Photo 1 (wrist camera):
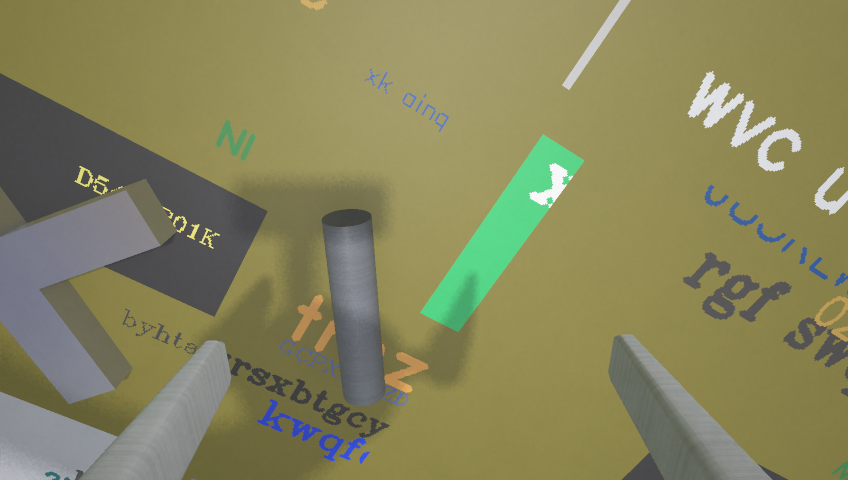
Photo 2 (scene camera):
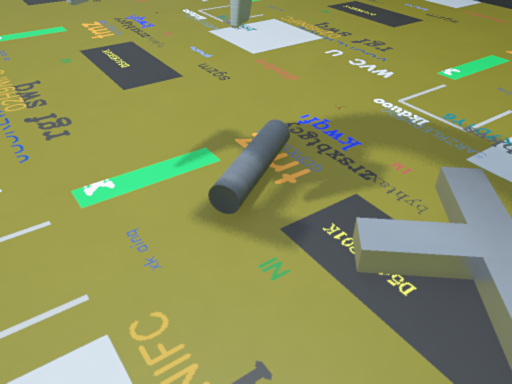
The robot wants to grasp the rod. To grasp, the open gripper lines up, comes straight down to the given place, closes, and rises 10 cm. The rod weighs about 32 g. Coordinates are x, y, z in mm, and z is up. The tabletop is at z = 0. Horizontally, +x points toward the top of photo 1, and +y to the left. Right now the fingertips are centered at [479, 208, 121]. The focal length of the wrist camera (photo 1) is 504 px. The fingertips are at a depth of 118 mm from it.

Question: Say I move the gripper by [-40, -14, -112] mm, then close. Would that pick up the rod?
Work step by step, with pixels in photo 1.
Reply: Open fingertips: [353, 282] and [544, 279]
Their height above the table: 9 mm
Way in: a finger hits the rod at [349, 286].
Answer: No.

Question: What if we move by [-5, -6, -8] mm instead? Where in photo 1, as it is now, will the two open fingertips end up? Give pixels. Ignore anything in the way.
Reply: [264, 357] and [618, 351]

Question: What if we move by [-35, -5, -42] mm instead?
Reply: [300, 367] and [565, 362]

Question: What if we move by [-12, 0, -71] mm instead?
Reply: [297, 268] and [539, 265]

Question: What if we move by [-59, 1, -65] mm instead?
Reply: [304, 380] and [529, 376]

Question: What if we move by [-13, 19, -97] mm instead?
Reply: [265, 243] and [479, 240]

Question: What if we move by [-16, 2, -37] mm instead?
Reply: [270, 329] and [556, 324]

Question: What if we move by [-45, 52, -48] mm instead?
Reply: [147, 381] and [399, 377]

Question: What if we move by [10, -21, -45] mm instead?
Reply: [339, 242] and [630, 238]
